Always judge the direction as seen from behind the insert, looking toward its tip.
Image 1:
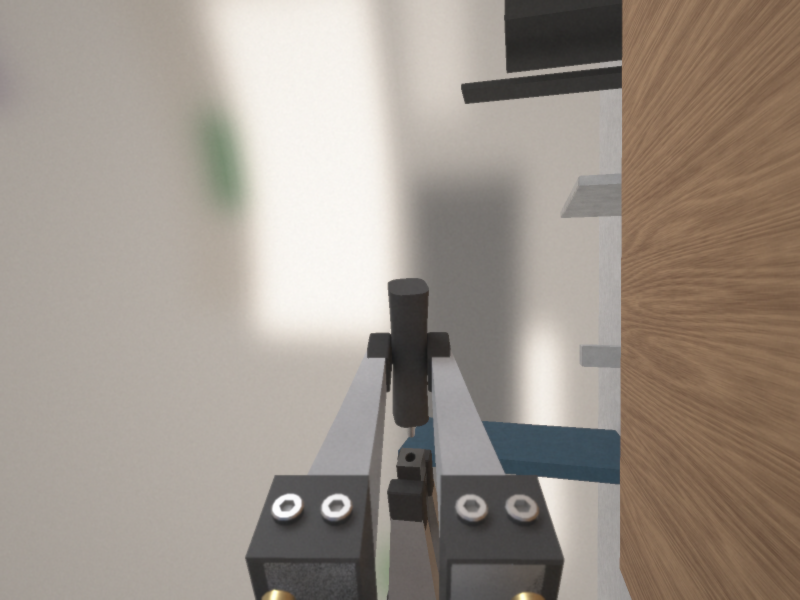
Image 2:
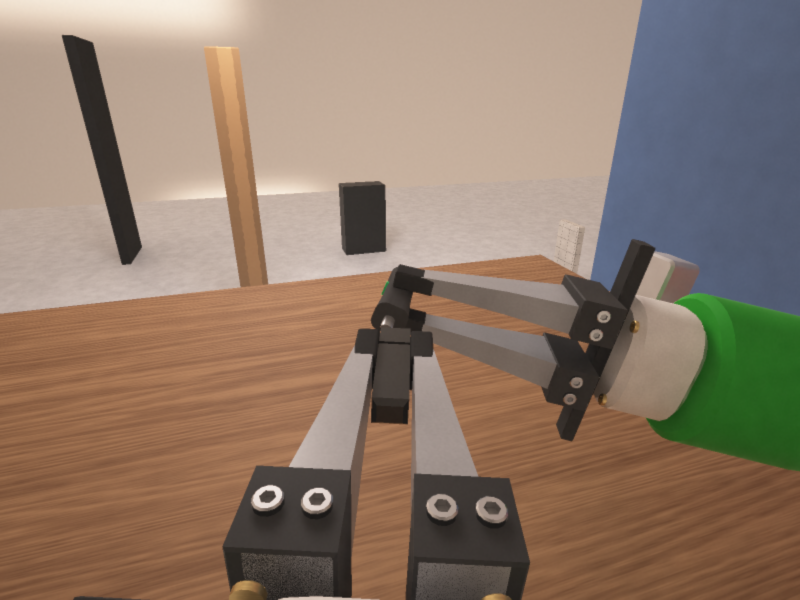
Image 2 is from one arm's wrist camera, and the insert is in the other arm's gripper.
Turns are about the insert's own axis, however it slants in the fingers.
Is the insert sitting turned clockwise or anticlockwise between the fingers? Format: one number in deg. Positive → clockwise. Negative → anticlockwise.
-10.8

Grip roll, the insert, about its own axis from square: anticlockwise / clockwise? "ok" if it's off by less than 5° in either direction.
Anticlockwise
